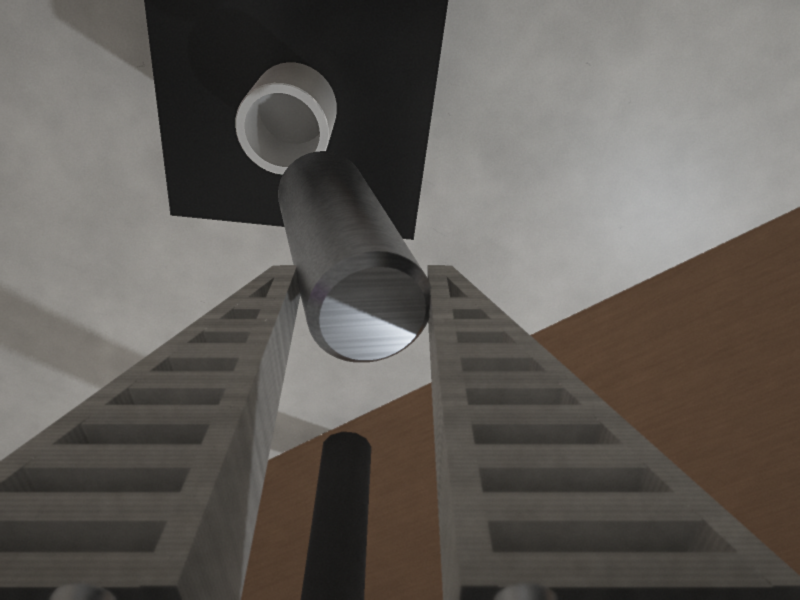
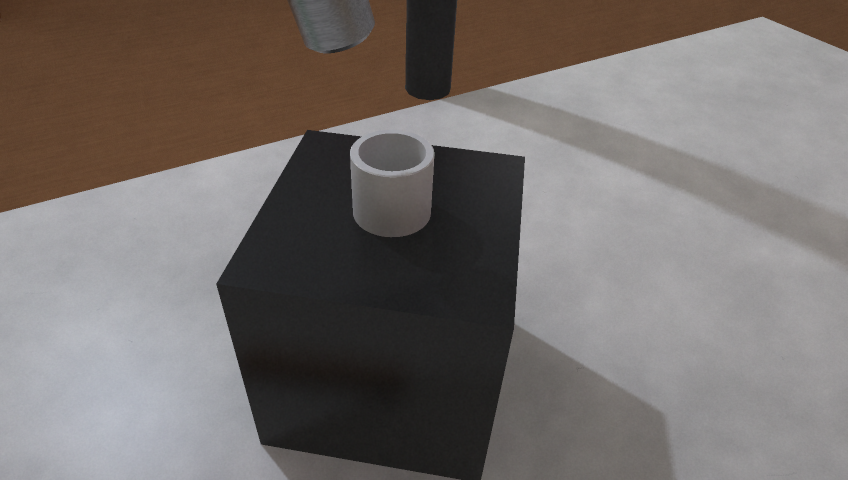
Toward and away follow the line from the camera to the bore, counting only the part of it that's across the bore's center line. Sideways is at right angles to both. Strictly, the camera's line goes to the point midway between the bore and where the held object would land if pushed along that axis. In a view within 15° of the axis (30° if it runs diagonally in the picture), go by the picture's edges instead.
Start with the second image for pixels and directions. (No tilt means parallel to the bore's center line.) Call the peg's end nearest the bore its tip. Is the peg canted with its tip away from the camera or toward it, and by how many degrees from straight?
Tip away from the camera, 2°
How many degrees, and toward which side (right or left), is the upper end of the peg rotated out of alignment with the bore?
15° to the left
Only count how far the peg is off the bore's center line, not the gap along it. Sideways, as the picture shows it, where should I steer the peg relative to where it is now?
Further right
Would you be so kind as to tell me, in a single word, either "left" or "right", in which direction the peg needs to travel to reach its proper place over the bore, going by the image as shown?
right
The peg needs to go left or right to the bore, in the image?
Right
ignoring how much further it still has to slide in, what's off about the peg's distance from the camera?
it's too far
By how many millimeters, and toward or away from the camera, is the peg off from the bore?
6 mm away from the camera.
